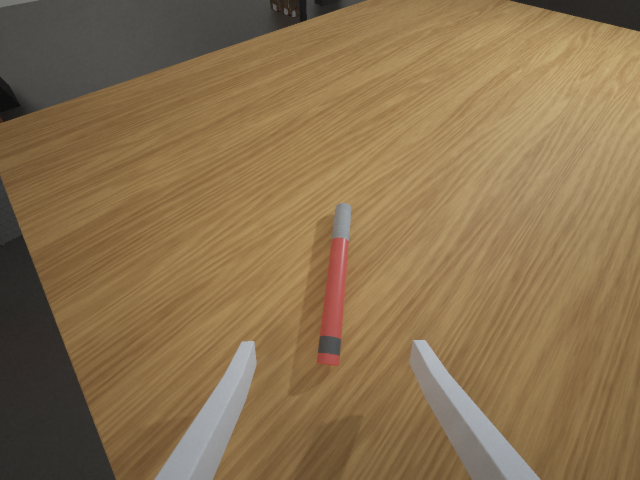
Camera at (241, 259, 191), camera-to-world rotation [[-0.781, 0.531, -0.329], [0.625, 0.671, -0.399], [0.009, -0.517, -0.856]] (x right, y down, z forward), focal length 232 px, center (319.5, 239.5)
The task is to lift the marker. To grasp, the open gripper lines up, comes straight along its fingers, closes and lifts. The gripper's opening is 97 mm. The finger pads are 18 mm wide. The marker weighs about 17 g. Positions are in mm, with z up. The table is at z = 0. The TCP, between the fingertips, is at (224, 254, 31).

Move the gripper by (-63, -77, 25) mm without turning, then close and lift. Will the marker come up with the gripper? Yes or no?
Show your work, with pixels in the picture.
Open fingertips: (268, 202) and (396, 202)
Their height above the table: 57 mm
Way in: clear.
Between the pads: nothing. They close 44 mm to the side of it.
Answer: No

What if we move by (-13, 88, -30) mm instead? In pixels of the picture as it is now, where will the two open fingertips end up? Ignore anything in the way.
(362, 469) and (522, 467)

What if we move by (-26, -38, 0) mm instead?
(259, 283) and (393, 283)

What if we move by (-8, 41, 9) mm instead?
(304, 408) and (487, 406)

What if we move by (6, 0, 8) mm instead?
(243, 359) and (408, 357)

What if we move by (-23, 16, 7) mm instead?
(299, 348) and (460, 347)

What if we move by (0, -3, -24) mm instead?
(260, 352) and (395, 351)
